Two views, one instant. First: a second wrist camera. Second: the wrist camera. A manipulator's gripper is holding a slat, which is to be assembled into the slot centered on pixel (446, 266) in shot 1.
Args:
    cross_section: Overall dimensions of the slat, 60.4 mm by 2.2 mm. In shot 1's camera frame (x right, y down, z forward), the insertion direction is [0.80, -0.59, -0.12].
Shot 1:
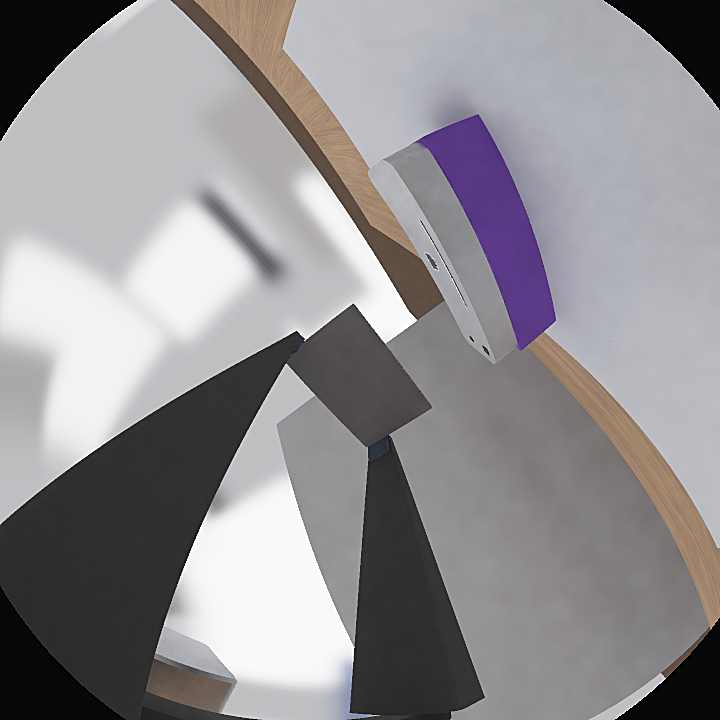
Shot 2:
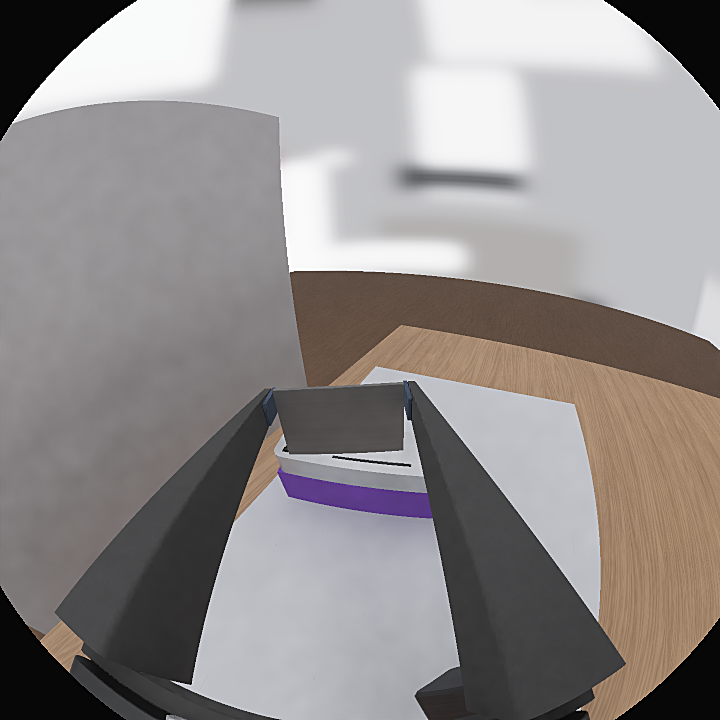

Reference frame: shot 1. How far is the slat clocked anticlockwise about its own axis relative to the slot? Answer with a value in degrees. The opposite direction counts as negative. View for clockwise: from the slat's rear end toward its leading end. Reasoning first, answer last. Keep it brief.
Across its leading end, its midline runs from (354, 304) to (431, 406)
Matched to the slot, that would run from (354, 308) to (428, 398)
So it's rolled about 12° anticlockwise
Answer: 12

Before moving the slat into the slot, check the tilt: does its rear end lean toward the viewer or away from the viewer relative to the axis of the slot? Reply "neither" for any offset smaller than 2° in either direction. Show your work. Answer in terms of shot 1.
If it were straight, the slat would be seen about 92° from end-on
It's seen about 97° from end-on
Its rear end leans 97 - 92 = 5° away from the viewer, so its leading end points toward the viewer
Answer: Away

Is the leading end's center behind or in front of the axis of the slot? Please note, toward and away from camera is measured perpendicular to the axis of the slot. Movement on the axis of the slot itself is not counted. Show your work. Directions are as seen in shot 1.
Shot 1: leading end at (396, 359), slot at (446, 266)
Shot 2: leading end at (345, 452), slot at (370, 461)
Let g be the gap along the axis, d the offset away from shot 1's camera, and s the offset downward in shot 1
s ≈ 22.5 mm
In shot 1 it looks 39.2 mm out along the axis: 0.95 g + 0.31 d - 0.02 s = 39.2
In shot 2 it looks 5.4 mm out along the axis: 0.65 g + 0.73 d - 0.2 s = 5.4
Solving: g = 52.6 mm, d = -33.3 mm
Answer: In front
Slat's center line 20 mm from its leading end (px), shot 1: (359, 384)
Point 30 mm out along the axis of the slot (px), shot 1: (404, 296)
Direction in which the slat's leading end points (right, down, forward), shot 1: [0.80, -0.56, -0.22]
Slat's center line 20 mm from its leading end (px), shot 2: (340, 421)
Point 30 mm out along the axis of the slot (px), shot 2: (369, 433)
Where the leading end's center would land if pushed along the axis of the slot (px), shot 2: (353, 504)
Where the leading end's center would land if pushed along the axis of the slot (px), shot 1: (491, 290)
